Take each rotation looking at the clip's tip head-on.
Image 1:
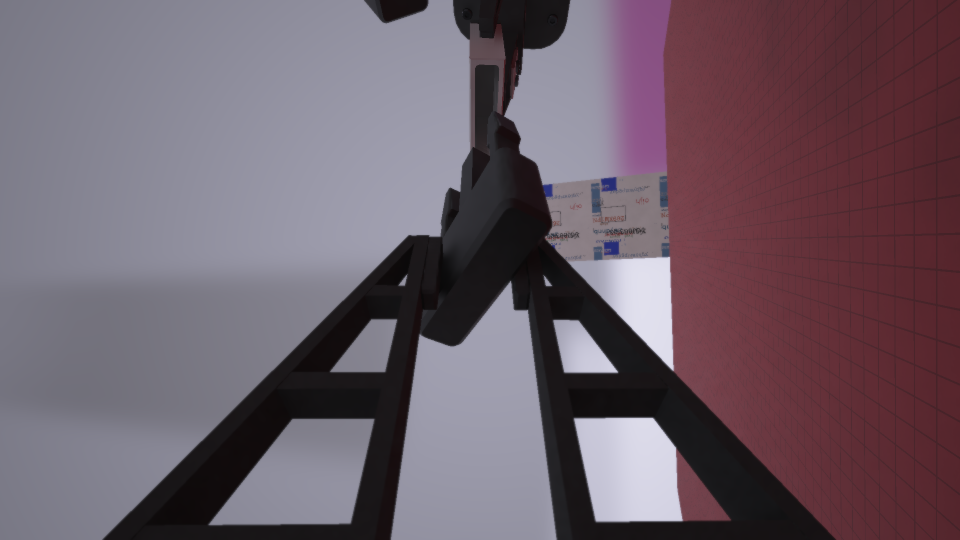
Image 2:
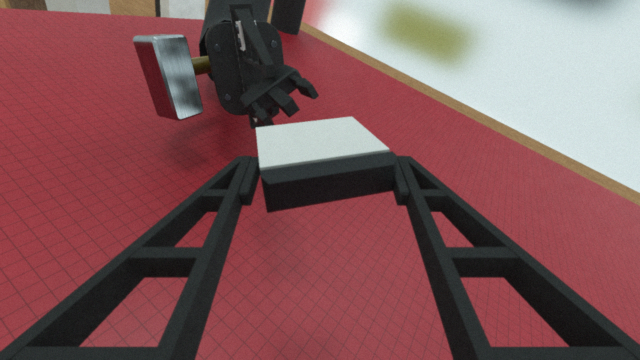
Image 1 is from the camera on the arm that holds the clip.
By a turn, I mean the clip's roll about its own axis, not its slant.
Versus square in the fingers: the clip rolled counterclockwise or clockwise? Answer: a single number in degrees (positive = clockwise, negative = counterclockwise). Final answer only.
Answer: -28
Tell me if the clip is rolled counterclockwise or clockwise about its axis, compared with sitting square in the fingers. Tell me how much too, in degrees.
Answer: Counterclockwise, 28°
